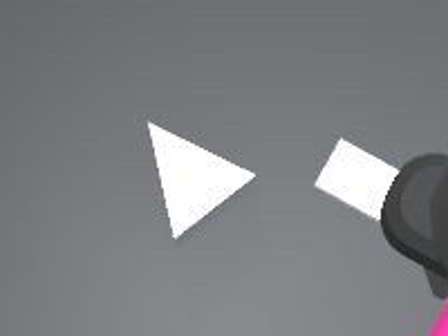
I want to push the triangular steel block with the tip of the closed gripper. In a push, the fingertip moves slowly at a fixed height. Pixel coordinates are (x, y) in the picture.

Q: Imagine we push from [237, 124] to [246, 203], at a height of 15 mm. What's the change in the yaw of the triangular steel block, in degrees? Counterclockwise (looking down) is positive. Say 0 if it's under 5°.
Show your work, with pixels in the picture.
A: In the picture, it goes mostly down.
The center of mass is at [193, 184].
The push's line passes right of the center of mass.
Pushing down, right of the center of mass, turns it clockwise.
Answer: -40
